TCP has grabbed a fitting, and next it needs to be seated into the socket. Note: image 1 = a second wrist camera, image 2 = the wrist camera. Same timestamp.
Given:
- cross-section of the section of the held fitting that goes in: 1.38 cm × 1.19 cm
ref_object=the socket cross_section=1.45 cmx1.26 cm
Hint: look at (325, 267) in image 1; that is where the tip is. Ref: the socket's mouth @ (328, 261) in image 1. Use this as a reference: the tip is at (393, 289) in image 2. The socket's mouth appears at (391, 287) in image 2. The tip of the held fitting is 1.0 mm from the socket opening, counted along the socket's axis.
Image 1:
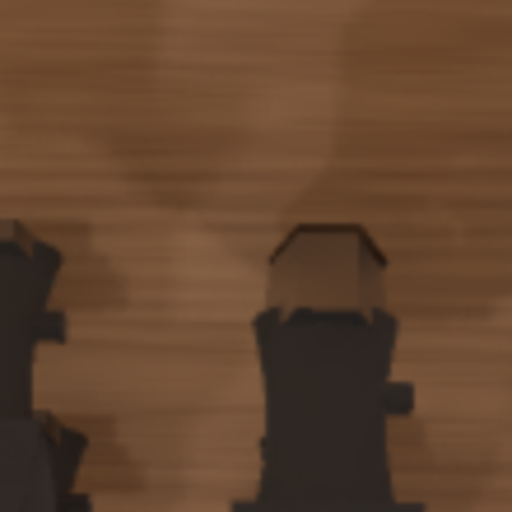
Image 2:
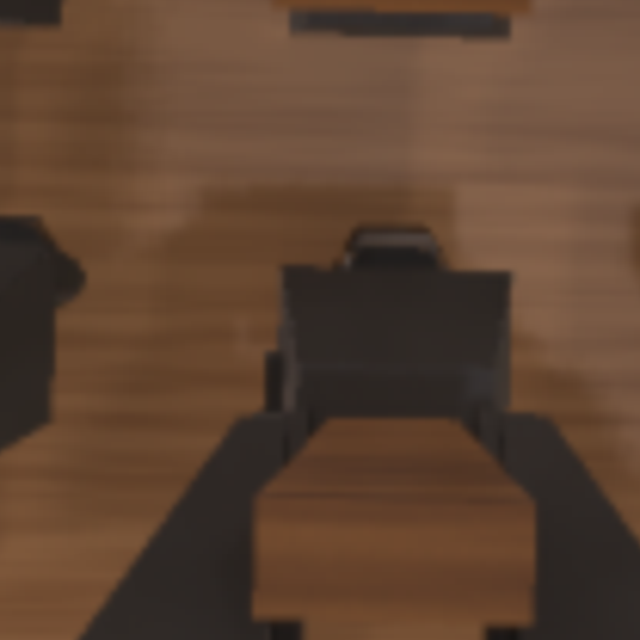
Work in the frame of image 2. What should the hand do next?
It's lined up and straight, so slide it straight in.
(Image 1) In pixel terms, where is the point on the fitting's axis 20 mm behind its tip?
(325, 399)
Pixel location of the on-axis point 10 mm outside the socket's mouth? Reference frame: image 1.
(328, 325)
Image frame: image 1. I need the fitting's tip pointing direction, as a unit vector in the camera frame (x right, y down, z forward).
[0.00, -0.80, 0.60]
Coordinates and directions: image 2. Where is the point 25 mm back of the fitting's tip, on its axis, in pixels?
(393, 332)
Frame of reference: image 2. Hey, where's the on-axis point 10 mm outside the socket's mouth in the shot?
(390, 303)
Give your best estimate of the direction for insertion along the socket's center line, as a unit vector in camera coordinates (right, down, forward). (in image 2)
[0.00, -0.01, 1.00]
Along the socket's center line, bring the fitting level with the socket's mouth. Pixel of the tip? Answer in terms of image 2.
(393, 288)
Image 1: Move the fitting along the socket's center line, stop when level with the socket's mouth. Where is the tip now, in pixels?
(325, 261)
